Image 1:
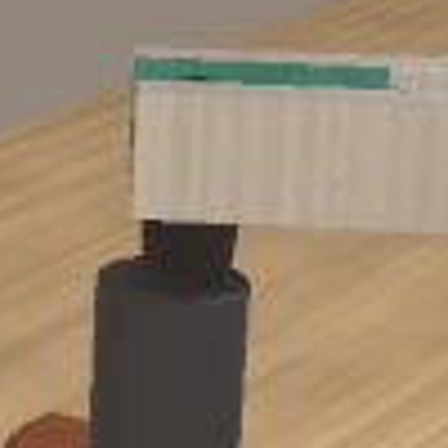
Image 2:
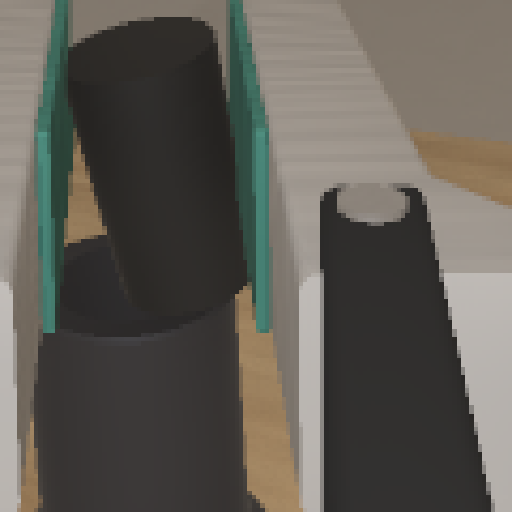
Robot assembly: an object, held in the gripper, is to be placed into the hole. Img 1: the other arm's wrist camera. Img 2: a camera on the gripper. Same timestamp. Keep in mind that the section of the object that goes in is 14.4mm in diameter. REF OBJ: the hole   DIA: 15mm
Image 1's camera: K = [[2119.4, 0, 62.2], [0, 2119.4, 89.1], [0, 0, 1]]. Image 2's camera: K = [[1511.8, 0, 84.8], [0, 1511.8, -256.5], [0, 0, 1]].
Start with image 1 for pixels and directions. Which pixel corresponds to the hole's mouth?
(173, 277)
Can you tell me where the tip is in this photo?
(187, 257)
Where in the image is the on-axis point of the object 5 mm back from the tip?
(189, 224)
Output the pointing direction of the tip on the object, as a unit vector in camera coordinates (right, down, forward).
[-0.04, 0.93, 0.36]
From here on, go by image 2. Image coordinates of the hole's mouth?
(127, 280)
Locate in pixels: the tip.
(188, 278)
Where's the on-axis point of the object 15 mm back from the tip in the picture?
(156, 136)
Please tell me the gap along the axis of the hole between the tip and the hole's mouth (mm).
1.1
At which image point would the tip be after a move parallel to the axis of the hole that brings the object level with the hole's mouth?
(189, 288)
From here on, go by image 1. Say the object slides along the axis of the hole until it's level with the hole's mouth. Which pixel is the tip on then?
(186, 264)
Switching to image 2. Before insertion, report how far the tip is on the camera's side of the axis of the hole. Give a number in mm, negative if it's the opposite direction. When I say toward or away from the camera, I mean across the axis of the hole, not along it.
2.2
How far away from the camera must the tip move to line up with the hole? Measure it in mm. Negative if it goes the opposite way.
2.2
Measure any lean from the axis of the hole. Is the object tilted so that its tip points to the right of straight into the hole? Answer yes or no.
yes
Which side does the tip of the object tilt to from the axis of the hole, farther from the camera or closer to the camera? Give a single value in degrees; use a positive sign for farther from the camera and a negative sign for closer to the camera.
0
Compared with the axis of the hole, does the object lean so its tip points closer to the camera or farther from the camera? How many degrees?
0°
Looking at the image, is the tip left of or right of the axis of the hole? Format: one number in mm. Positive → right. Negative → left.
6.0
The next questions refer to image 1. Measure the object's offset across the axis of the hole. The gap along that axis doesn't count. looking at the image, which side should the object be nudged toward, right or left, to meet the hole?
left
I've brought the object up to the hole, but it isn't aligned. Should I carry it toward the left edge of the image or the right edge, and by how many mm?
The left edge, 1.7 mm
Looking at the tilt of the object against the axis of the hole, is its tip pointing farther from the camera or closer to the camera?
farther
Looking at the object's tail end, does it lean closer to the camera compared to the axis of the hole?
yes
